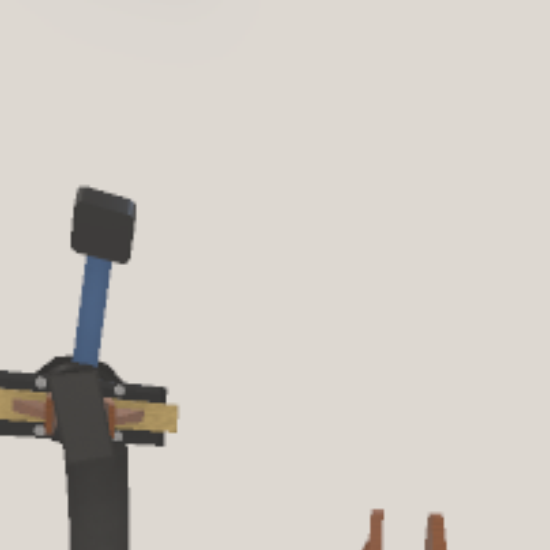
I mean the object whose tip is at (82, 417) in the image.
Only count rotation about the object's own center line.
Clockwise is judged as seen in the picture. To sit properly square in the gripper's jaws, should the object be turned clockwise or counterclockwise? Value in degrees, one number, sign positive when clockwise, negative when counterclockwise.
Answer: 13
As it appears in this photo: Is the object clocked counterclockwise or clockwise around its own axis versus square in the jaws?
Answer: Counterclockwise
